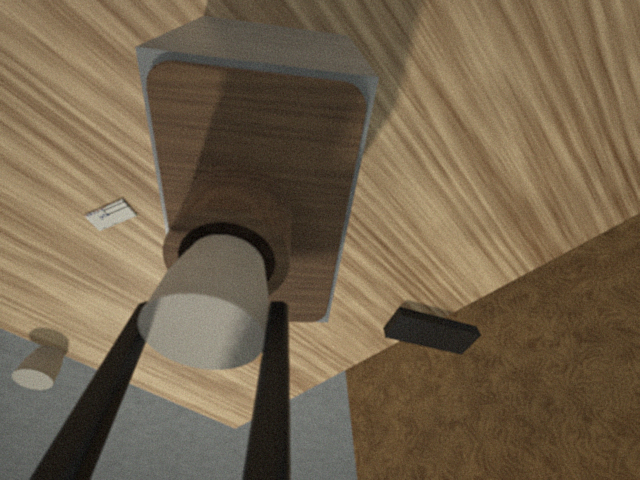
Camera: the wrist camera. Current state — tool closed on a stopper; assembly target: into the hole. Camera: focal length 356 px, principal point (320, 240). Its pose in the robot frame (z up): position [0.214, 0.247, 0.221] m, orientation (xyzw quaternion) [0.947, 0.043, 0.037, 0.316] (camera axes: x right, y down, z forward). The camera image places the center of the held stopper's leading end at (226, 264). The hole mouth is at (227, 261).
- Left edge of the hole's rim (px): (178, 250)
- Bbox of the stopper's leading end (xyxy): [188, 234, 264, 289]
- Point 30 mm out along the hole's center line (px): (208, 335)
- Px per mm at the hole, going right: 3.1
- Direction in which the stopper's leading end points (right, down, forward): [0.03, -0.63, 0.78]
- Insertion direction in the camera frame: [-0.04, -0.60, 0.80]
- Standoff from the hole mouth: 1 mm
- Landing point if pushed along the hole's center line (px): (227, 261)
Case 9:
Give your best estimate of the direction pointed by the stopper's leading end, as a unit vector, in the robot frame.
[0.06, 0.04, -1.00]
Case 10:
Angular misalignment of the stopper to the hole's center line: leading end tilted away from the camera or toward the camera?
Toward
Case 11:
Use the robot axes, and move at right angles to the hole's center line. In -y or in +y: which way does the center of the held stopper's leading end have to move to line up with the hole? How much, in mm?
0 mm
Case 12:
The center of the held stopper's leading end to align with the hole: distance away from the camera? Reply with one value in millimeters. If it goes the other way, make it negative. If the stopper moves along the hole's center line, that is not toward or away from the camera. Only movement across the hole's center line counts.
0
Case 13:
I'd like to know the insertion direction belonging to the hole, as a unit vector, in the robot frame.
[0.00, 0.00, -1.00]
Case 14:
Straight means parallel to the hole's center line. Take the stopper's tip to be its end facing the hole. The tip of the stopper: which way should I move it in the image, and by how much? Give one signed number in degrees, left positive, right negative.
3°
